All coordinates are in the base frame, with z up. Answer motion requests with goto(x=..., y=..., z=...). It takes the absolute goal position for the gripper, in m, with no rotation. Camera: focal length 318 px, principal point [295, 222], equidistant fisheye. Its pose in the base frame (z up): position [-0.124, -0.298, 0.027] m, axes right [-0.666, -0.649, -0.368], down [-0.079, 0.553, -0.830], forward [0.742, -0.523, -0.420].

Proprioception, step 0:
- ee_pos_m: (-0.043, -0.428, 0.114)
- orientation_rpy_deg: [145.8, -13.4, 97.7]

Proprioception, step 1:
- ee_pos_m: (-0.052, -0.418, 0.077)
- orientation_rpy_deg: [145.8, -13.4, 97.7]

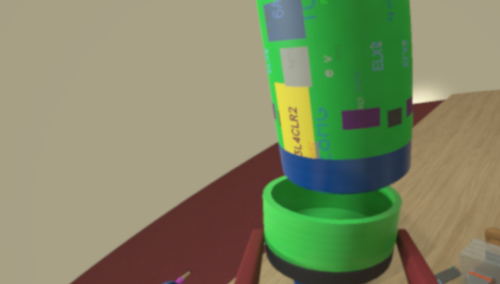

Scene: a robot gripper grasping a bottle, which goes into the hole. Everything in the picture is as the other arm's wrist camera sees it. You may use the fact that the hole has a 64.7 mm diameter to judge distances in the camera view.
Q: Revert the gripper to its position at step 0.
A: goto(x=-0.043, y=-0.428, z=0.114)
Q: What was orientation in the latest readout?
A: [145.8, -13.4, 97.7]
